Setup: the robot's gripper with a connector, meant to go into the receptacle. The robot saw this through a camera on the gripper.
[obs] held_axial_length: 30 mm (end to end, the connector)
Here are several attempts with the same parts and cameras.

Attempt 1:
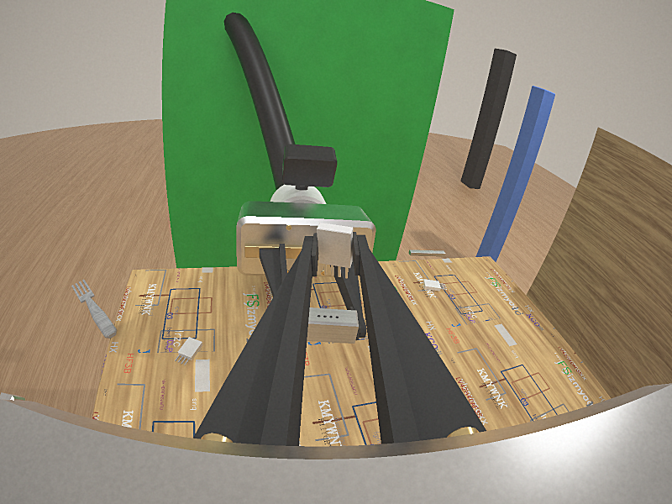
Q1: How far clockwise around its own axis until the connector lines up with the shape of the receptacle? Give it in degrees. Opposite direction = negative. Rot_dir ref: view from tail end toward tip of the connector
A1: -15.0
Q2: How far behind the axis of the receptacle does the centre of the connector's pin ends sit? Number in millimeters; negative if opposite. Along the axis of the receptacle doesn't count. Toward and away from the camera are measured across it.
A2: -7.9
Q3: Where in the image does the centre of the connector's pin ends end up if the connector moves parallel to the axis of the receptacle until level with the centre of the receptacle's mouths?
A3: (328, 326)
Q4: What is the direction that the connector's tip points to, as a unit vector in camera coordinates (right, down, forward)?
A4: [0.02, 0.73, 0.69]

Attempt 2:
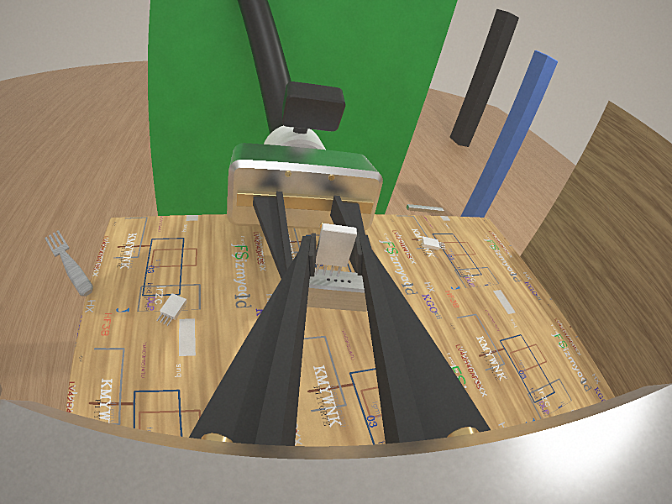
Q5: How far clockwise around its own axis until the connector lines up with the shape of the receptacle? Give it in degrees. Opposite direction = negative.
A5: -0.5
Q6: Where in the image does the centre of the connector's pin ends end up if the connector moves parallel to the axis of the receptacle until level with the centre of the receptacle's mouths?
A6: (326, 277)
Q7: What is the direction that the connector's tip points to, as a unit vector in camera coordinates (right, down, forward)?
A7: [-0.20, 0.70, 0.68]

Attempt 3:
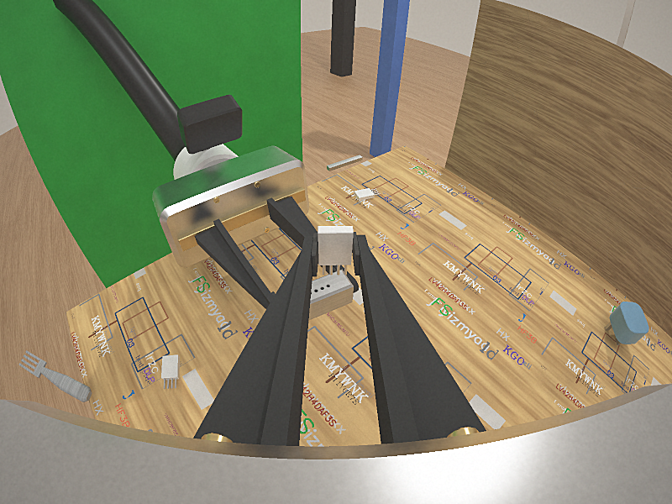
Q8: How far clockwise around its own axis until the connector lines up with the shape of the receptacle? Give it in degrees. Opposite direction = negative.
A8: -26.2
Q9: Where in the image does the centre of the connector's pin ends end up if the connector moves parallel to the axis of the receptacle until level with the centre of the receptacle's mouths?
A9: (334, 289)
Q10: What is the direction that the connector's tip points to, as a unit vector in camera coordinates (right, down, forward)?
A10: [-0.01, 0.68, 0.73]

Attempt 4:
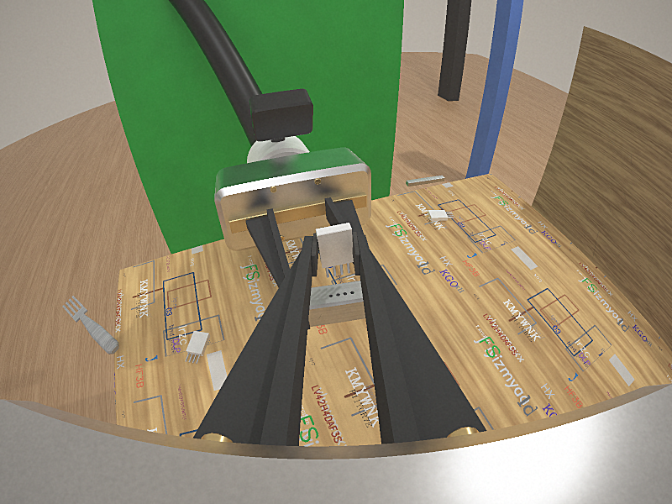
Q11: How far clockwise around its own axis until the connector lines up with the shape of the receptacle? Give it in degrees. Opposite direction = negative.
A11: 2.3
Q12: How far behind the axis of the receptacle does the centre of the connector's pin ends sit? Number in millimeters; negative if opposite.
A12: 8.3
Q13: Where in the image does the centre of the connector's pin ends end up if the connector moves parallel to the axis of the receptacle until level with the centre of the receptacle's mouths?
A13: (338, 281)
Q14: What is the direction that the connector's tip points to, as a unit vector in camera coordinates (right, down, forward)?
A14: [0.07, 0.69, 0.72]

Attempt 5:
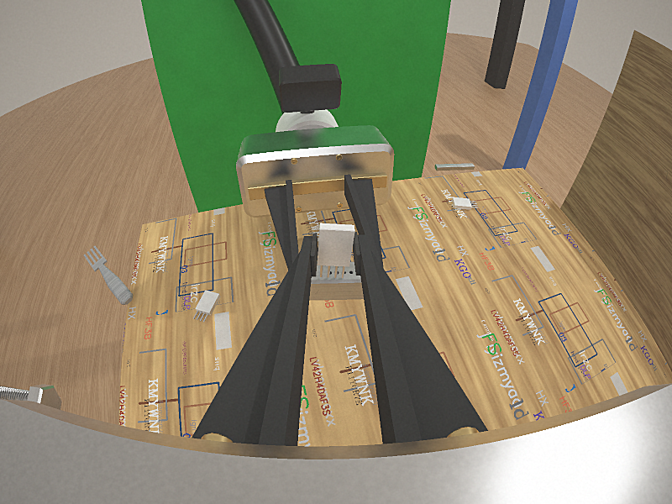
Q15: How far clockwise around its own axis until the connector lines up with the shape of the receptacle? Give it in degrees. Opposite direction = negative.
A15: 0.0
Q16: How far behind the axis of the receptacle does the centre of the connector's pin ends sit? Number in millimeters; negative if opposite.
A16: -3.1
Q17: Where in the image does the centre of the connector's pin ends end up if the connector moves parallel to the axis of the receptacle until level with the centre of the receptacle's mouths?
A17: (331, 277)
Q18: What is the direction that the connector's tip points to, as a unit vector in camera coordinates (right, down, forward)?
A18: [-0.09, 0.76, 0.65]

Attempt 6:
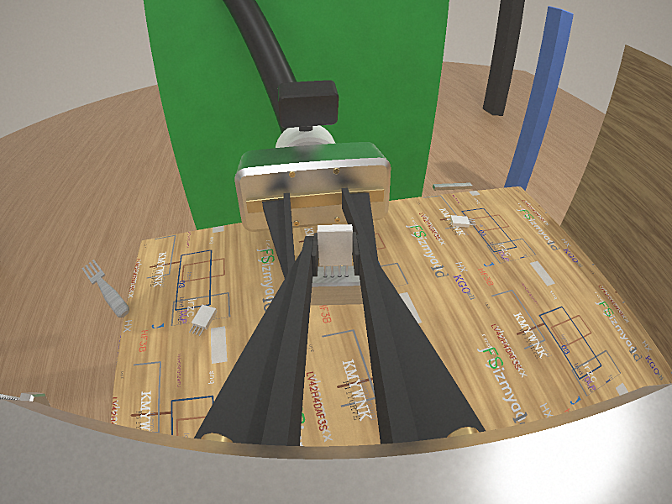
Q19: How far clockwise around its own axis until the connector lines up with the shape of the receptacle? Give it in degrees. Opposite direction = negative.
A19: 0.0
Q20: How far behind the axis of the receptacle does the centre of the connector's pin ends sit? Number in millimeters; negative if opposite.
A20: 0.0
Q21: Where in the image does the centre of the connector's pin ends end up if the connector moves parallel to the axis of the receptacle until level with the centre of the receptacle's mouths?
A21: (336, 275)
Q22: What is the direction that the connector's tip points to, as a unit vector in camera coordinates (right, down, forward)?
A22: [0.02, 0.73, 0.69]

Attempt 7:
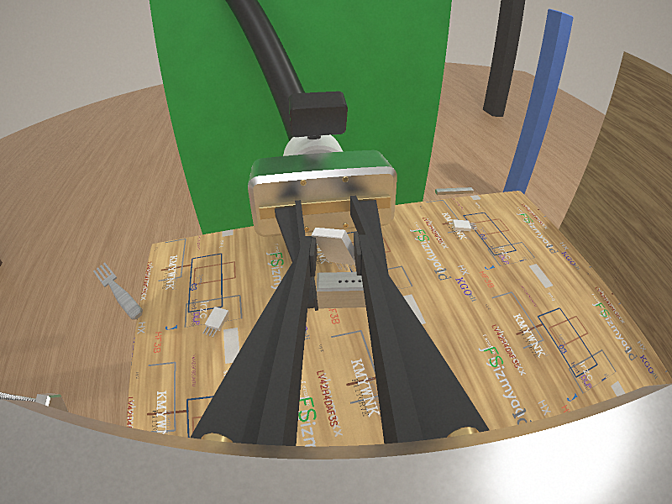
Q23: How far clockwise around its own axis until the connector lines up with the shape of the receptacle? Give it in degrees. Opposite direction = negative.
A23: -25.1
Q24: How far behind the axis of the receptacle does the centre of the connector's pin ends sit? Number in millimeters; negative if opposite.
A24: -4.2
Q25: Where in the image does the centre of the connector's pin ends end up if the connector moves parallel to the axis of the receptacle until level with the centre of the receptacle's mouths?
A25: (349, 287)
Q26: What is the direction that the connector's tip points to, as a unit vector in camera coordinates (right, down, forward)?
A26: [0.35, 0.57, 0.75]

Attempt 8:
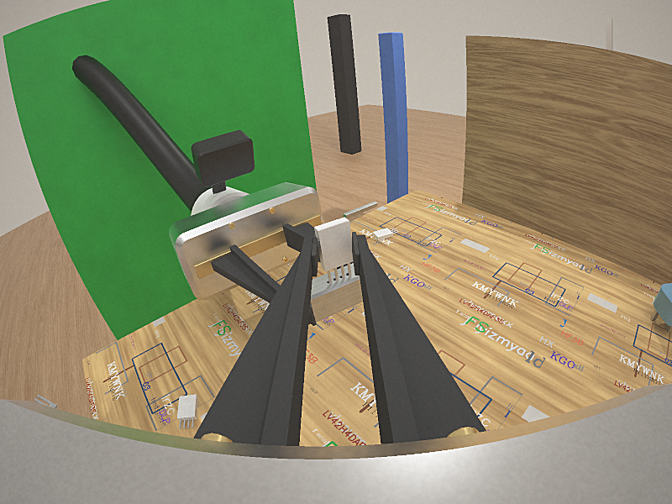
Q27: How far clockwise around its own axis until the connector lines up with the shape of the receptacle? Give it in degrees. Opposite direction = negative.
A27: -2.0
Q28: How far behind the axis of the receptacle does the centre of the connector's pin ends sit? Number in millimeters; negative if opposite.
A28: -2.2
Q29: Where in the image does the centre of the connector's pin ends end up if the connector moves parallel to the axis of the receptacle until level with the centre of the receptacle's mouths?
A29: (340, 280)
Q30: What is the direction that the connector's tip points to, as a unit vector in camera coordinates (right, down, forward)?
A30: [0.13, 0.85, 0.51]
